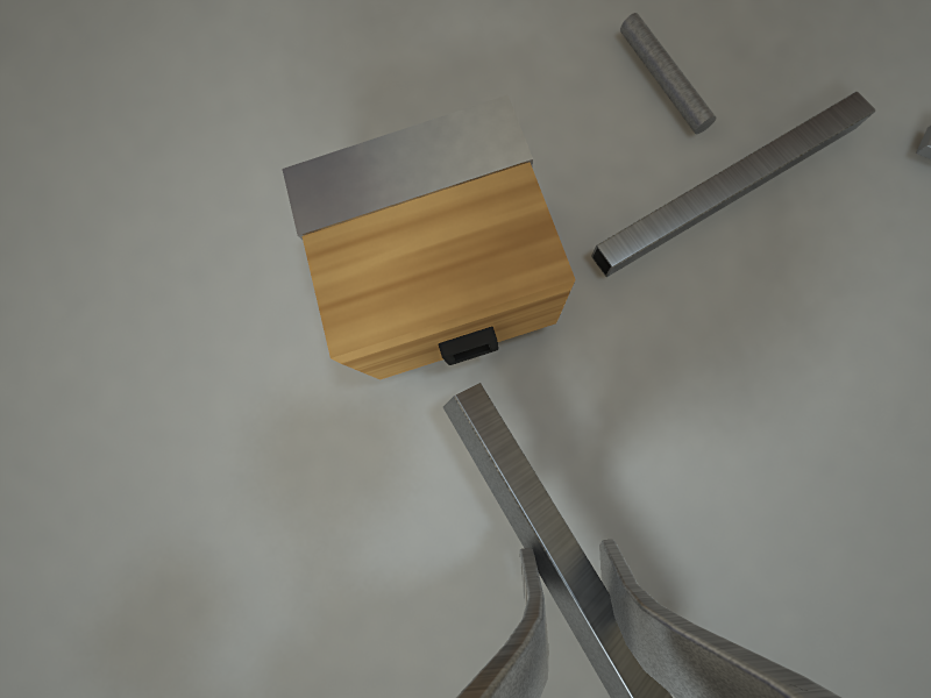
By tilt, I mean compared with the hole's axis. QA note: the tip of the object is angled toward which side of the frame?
Left
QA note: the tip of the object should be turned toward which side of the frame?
Right
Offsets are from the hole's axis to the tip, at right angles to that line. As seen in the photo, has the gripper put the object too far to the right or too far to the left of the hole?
It has put it too far to the left.
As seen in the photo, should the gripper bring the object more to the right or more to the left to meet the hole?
It should bring it more to the right.
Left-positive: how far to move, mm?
-7 mm
